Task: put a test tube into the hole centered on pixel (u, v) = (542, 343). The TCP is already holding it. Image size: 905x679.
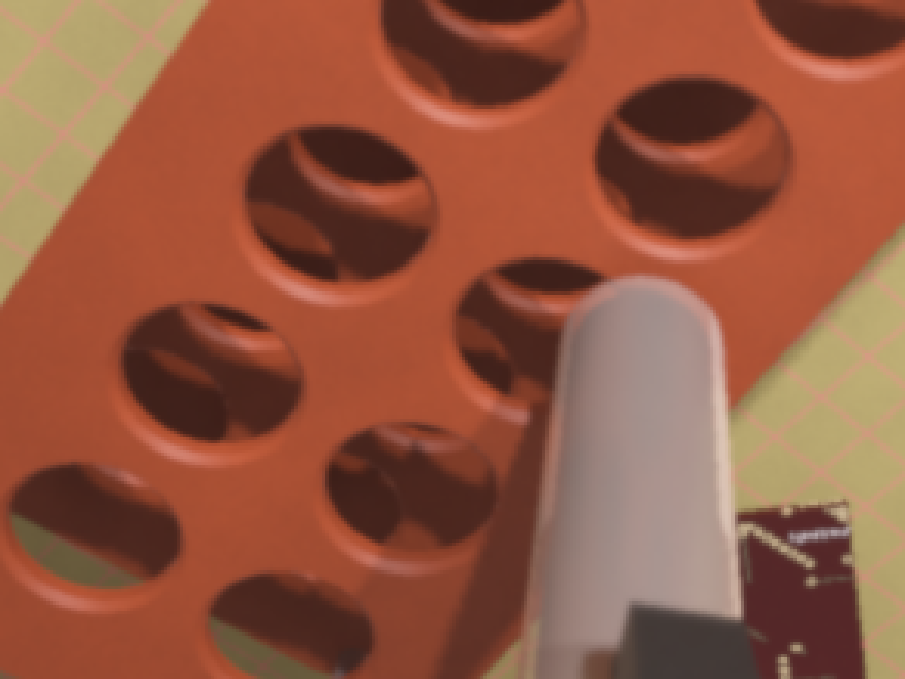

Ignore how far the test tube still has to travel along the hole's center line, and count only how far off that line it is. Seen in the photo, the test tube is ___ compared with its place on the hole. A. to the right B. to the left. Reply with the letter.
A

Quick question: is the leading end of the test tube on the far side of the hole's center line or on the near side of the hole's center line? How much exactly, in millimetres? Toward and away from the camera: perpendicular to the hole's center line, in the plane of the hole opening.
Near side, 1.7 mm

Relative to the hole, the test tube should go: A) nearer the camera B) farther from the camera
B

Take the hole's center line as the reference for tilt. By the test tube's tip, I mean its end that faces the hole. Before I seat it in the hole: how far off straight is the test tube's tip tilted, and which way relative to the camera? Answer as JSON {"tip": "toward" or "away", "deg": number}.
{"tip": "away", "deg": 5}

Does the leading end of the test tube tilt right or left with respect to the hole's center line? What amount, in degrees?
Right, 1°

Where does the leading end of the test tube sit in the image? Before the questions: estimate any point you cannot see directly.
[641, 344]

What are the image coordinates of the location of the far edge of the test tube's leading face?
[637, 407]

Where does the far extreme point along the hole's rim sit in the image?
[540, 418]

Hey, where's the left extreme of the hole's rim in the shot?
[450, 339]

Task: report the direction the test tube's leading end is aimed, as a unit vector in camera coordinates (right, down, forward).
[0.01, -0.31, 0.95]

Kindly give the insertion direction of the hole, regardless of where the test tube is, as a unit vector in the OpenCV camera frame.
[-0.01, -0.38, 0.92]

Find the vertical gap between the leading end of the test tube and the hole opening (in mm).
1.9 mm

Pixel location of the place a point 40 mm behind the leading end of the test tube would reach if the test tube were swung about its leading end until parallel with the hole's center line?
[642, 603]
